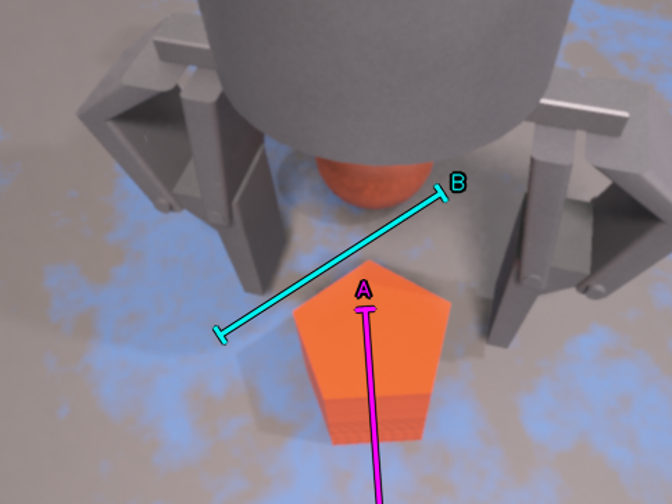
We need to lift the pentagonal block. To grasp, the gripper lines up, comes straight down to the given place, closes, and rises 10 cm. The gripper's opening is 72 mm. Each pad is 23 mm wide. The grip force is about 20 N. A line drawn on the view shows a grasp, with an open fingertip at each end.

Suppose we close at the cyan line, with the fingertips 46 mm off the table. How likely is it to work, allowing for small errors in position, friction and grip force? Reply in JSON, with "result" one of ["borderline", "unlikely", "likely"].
{"result": "unlikely"}
